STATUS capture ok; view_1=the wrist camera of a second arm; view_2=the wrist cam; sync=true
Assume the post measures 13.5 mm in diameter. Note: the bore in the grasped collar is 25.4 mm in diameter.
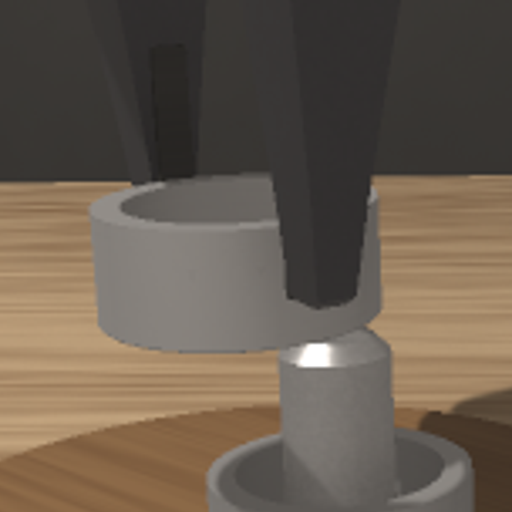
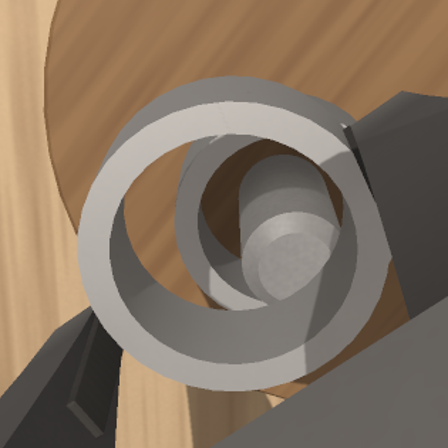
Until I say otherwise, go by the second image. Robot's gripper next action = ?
Move the grasped collar 0.7 cm right and 1.0 cm away from the camera. Then slide it straight on.

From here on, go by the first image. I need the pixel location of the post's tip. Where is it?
[334, 334]

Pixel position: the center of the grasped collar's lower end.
[241, 313]

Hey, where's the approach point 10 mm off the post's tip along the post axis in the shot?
[330, 252]

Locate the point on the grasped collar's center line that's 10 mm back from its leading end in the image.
[236, 227]

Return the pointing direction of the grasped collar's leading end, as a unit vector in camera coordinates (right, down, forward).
[0.03, 0.97, 0.24]

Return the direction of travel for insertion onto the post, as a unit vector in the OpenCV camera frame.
[0.03, 0.97, 0.23]

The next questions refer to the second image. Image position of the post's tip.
[296, 268]

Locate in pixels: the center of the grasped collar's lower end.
[233, 211]

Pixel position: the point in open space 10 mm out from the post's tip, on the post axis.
[303, 303]

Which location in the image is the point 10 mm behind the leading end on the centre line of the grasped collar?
[233, 242]

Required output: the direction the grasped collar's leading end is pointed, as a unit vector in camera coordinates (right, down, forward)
[0.00, -0.30, 0.95]

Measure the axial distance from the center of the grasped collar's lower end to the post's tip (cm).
0.5

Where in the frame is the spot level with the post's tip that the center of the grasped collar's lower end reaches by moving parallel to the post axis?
[233, 198]

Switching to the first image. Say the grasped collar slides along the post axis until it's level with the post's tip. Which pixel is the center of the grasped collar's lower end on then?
[244, 353]
